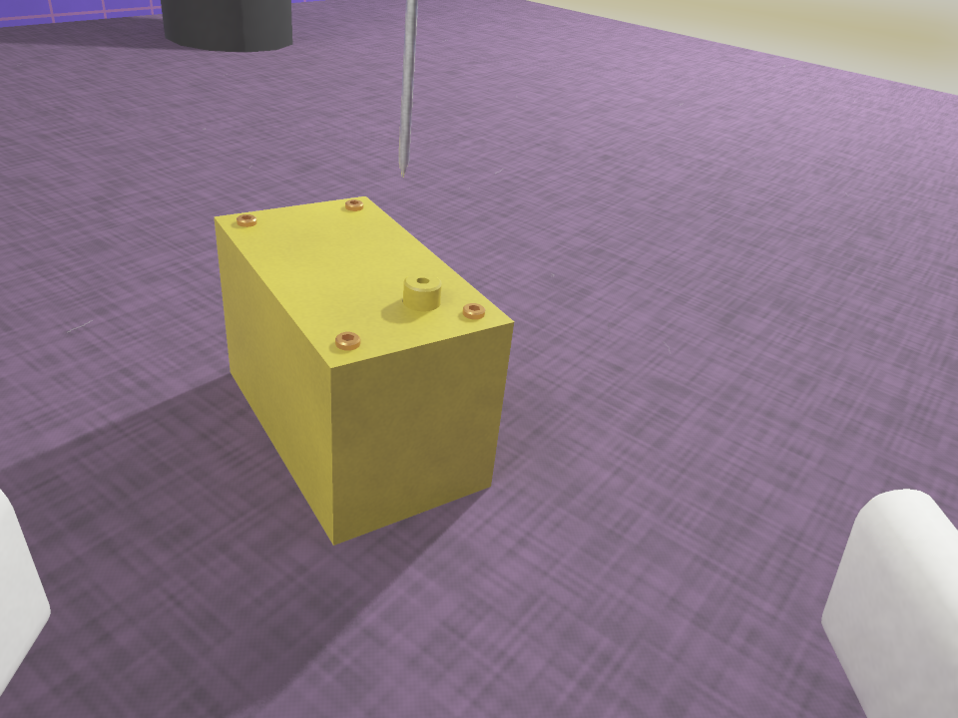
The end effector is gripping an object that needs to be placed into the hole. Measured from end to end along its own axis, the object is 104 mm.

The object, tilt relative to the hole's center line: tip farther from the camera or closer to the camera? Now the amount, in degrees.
5° closer
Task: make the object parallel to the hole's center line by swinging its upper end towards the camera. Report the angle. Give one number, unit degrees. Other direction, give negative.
5
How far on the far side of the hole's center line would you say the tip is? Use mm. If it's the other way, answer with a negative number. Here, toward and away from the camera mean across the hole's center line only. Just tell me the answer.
2.4
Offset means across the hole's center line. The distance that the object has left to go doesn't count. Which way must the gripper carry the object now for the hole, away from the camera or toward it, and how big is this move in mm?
Toward the camera, 2.4 mm.
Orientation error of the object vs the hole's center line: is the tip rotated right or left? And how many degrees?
1° left
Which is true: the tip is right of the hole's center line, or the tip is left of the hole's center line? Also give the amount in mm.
4.5 mm left
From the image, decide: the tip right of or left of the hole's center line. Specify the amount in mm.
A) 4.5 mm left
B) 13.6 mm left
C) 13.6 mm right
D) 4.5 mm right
A
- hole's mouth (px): [423, 280]
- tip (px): [402, 177]
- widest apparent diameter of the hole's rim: 13 px
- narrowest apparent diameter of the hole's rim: 6 px
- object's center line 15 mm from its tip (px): [407, 87]
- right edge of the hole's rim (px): [429, 281]
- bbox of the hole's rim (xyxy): [416, 277, 429, 283]
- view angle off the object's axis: 75°
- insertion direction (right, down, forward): [-0.09, 0.83, 0.55]
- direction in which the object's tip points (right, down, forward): [-0.10, 0.88, 0.47]
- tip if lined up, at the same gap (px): [428, 184]
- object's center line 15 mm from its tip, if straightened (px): [406, 89]
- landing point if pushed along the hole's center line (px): [399, 273]
